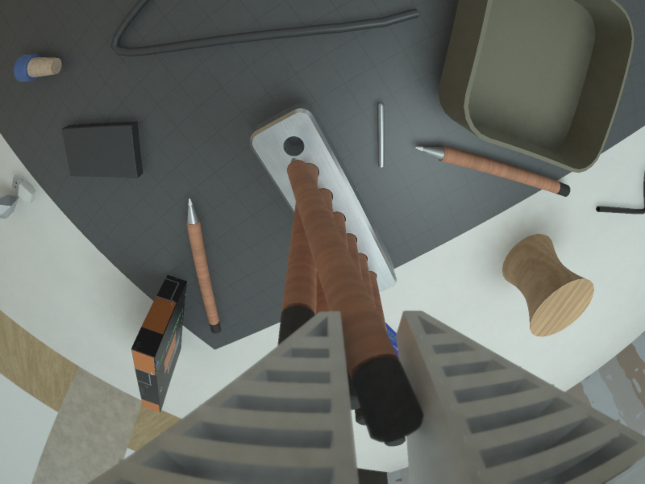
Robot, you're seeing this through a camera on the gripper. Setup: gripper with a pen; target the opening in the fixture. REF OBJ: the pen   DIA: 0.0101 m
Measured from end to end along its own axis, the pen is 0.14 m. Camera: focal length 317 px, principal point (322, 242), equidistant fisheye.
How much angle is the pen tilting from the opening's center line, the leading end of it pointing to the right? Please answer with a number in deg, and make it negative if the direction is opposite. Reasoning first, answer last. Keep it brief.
Leading end at (292, 158)
50 mm back along its center line: (308, 198)
If it were straight, that would be at (282, 202)
The difference has a component of 24.3 px to the right
At about 2.62 px/mm, that's 24.3 / 2.62 = 9.3 mm
Its tail end leans asin(9.3 / 50) = 11° that way, so its leading end points to the left
Answer: -11
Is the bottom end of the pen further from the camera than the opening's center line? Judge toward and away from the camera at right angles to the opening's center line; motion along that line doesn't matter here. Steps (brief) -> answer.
Leading end at (292, 158), opening at (293, 146)
Gap along the axis ≈ 10.8 mm
Pushed straight in, it lands at (294, 151)
Its miss has a component of 4.8 px further from the camera
Scale that way ≈ 1.71 px/mm
Offset = 4.8 / 1.71 = 2.8 mm
Answer: Yes
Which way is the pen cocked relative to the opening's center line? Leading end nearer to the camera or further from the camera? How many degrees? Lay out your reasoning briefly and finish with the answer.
Leading end at (292, 158)
50 mm back along its center line: (308, 198)
If it were straight, that would be at (282, 202)
The difference has a component of 8.2 px nearer to the camera
At about 2.33 px/mm, that's 8.2 / 2.33 = 3.5 mm
Its tail end leans asin(3.5 / 50) = 4° that way, so its leading end points further from the camera
Answer: 4° further
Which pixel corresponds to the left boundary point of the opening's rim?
(283, 144)
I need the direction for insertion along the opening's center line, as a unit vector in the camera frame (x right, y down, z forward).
[-0.01, -0.57, 0.82]
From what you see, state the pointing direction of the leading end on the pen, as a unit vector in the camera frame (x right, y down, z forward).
[-0.20, -0.54, 0.81]
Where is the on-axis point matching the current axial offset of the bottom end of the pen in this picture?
(292, 152)
